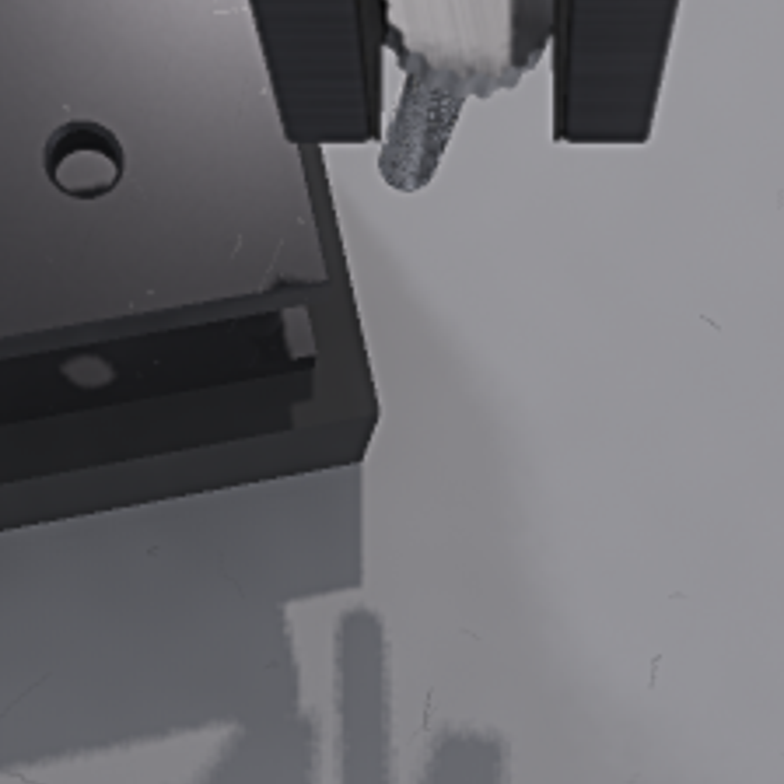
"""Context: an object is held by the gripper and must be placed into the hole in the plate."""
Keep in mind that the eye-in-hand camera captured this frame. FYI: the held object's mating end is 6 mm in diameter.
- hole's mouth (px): [84, 159]
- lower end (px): [406, 163]
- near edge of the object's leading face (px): [404, 192]
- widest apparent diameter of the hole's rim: 68 px
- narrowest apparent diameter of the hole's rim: 63 px
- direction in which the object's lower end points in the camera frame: [-0.17, -0.03, 0.98]
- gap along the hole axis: 2.8 mm
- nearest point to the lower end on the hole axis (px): [82, 148]
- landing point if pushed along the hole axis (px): [403, 173]
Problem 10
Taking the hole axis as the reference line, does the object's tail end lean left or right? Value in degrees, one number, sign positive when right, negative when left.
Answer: +1
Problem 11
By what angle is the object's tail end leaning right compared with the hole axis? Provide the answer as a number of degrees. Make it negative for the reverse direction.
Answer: +1
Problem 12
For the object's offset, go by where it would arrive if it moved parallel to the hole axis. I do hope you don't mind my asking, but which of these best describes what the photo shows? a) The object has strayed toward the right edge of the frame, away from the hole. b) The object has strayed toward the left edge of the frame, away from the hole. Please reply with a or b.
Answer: a
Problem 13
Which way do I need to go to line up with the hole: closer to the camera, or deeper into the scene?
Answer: Closer to the camera.
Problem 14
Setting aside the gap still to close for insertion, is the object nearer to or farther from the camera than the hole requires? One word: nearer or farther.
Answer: farther
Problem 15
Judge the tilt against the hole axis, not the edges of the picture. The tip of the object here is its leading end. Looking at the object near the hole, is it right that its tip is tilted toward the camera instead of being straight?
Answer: No
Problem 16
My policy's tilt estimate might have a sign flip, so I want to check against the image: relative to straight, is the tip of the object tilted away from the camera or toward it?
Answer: The tip is tilted away from the camera.
